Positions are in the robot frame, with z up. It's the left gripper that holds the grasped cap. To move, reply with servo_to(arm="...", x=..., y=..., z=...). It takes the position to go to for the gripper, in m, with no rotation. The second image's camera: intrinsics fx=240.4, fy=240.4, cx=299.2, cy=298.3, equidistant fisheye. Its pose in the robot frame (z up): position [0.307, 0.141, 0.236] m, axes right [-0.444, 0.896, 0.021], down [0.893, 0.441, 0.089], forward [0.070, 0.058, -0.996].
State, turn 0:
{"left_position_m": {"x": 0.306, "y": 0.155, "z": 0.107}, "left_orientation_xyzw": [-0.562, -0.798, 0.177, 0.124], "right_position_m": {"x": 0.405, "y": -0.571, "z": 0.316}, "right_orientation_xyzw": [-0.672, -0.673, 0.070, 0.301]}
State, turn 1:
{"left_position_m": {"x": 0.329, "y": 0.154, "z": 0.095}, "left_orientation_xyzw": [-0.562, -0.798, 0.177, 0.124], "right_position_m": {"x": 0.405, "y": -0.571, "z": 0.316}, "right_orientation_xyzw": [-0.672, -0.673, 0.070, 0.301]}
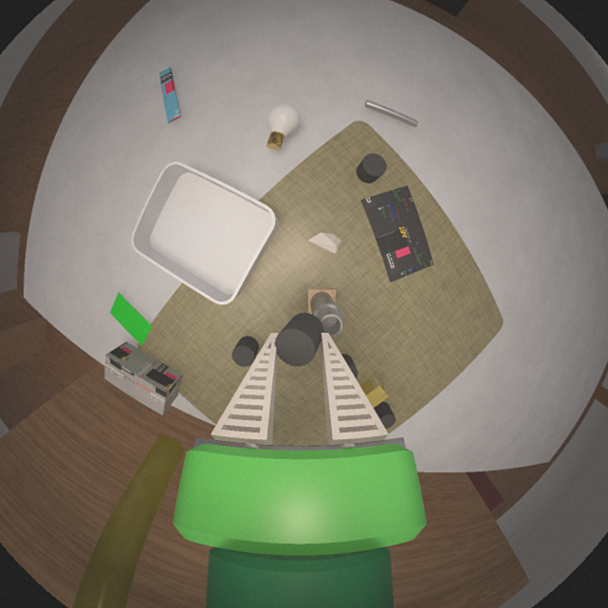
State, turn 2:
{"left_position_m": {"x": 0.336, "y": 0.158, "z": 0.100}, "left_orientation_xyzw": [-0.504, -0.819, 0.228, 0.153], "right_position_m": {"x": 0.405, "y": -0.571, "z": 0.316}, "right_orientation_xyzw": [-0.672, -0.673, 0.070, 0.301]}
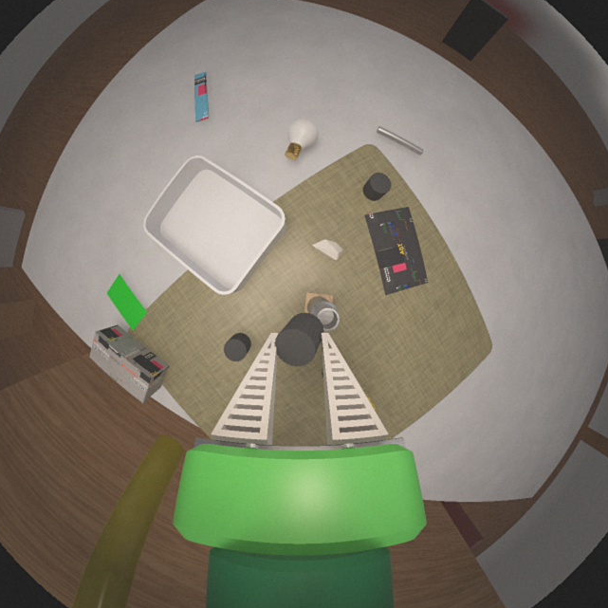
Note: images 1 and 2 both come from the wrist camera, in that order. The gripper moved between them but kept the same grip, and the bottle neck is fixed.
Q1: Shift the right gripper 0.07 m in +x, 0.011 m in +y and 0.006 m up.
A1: servo_to(arm="right", x=0.475, y=-0.560, z=0.322)
